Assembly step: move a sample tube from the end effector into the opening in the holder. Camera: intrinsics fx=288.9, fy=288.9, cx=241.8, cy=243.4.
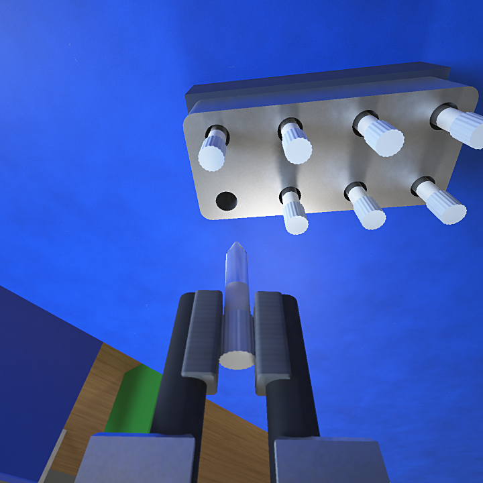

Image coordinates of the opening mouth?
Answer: (226, 201)
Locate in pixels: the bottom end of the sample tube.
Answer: (236, 243)
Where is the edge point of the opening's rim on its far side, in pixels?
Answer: (225, 210)
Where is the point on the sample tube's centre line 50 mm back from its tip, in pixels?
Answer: (237, 355)
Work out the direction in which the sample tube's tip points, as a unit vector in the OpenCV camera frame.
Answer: [-0.02, -0.64, 0.76]
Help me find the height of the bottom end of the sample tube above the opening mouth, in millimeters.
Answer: 45.0 mm
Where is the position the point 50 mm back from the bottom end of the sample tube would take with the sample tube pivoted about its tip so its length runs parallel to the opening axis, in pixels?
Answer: (230, 350)
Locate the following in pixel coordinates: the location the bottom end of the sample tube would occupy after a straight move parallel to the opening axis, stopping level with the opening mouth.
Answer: (239, 194)
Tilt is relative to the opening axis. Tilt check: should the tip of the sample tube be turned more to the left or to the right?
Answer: right
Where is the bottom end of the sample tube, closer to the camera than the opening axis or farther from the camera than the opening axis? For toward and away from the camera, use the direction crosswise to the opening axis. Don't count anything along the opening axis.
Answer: closer
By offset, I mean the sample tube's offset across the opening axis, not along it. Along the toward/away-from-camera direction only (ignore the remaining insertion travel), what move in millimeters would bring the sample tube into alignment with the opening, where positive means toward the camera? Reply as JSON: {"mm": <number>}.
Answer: {"mm": -5.2}
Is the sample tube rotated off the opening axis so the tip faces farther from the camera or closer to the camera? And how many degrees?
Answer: closer, 3°
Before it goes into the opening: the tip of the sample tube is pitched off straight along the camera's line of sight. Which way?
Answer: Toward the lens
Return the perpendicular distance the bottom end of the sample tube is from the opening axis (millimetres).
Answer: 8.4 mm
